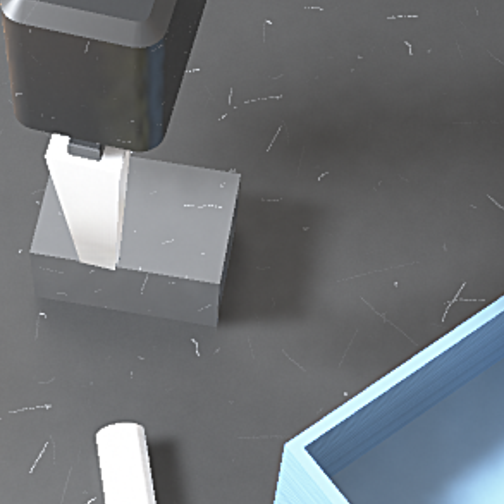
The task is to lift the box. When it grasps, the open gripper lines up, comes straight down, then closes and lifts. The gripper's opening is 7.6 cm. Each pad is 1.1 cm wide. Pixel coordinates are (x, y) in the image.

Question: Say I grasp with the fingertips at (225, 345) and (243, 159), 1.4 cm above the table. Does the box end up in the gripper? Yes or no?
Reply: Yes
